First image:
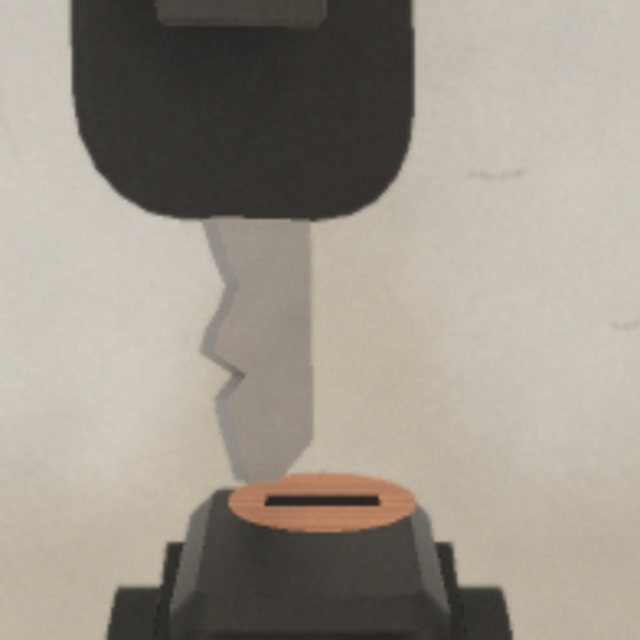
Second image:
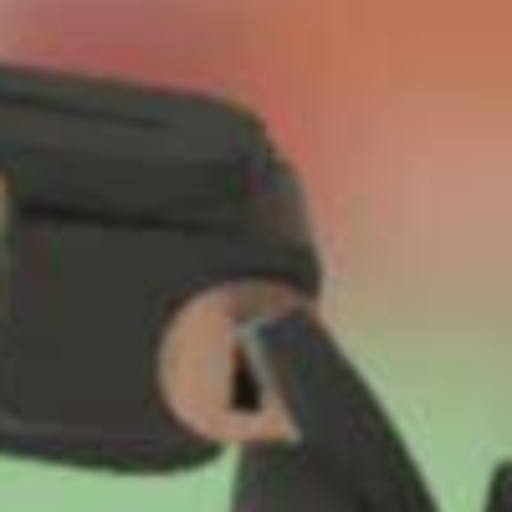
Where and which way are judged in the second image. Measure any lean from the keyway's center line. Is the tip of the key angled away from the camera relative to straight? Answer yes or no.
no
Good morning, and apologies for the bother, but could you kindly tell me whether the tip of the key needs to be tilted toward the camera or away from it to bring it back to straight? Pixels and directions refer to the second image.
Away
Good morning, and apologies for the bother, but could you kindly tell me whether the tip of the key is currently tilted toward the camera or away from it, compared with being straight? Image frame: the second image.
Toward
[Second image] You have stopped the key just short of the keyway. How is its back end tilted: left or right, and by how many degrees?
Right, 13°
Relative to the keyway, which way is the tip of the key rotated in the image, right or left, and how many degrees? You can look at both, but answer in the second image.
Left, 13 degrees
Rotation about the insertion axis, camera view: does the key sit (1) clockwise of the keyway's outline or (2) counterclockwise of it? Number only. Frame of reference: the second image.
2
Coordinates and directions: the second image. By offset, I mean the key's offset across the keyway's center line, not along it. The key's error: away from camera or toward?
Toward the camera.
